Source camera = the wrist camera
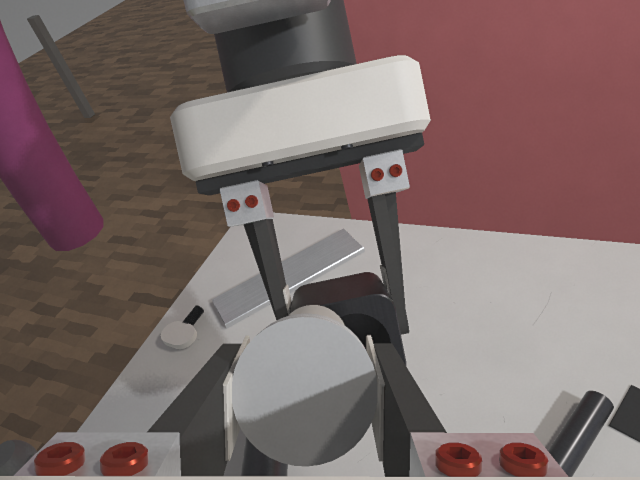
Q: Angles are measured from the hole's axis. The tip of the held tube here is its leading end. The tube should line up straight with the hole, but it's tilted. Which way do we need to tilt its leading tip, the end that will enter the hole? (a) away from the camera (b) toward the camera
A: b
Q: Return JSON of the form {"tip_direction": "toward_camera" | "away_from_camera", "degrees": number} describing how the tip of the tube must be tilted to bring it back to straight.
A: {"tip_direction": "toward_camera", "degrees": 12}
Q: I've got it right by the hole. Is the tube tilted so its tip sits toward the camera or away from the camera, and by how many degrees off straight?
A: Tip away from the camera, 12°
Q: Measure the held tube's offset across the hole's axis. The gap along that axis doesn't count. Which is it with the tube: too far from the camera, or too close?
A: Too close to the camera, 9 mm.
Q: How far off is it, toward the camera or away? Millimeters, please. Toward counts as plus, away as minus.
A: +9 mm
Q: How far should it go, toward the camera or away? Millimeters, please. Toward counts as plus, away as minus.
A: -9 mm
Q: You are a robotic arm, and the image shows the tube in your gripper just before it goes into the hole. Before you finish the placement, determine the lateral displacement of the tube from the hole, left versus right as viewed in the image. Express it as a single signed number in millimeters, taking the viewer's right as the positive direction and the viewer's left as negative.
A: -17 mm
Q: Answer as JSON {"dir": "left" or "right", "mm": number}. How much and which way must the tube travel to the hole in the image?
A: {"dir": "right", "mm": 17}
